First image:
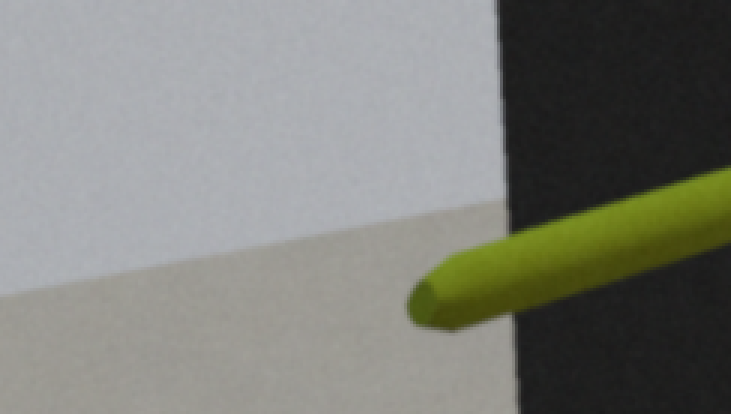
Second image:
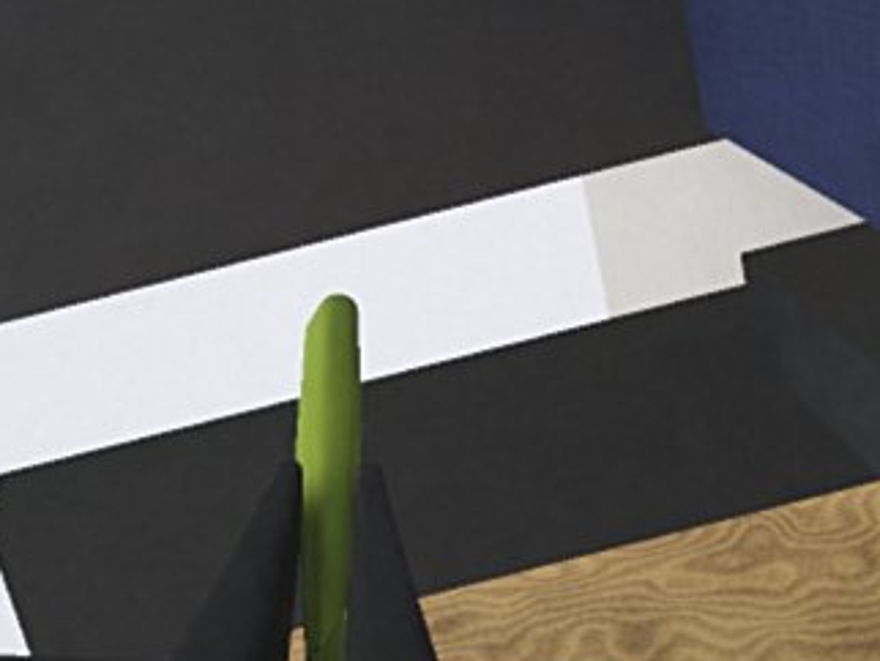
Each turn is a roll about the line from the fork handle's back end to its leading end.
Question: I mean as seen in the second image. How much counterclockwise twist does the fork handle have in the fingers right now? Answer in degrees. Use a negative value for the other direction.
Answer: -30.0
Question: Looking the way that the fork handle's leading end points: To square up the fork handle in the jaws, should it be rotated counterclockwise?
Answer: yes
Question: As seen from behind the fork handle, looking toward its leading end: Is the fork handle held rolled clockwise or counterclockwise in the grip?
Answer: clockwise
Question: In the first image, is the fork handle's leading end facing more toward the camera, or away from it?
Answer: toward
